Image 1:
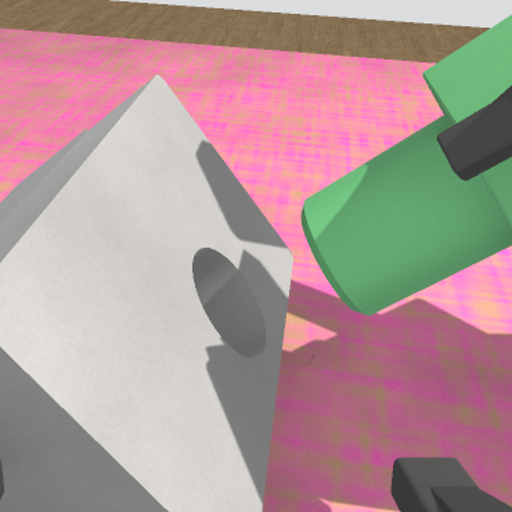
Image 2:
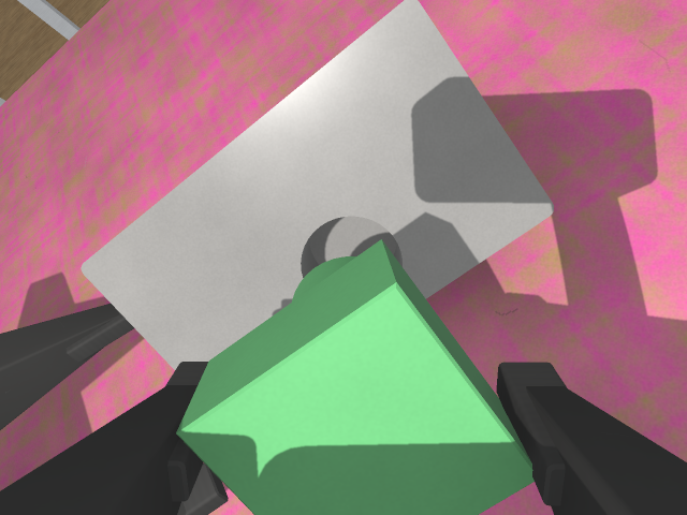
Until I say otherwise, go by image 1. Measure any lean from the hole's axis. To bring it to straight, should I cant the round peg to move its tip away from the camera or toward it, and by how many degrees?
Tip away from the camera, 3°

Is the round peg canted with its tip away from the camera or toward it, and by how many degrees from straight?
Tip toward the camera, 3°

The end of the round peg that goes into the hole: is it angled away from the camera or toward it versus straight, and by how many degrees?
Toward the camera, 3°

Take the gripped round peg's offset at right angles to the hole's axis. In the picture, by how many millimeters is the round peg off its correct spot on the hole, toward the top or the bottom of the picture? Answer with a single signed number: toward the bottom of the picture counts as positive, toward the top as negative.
+2.6 mm
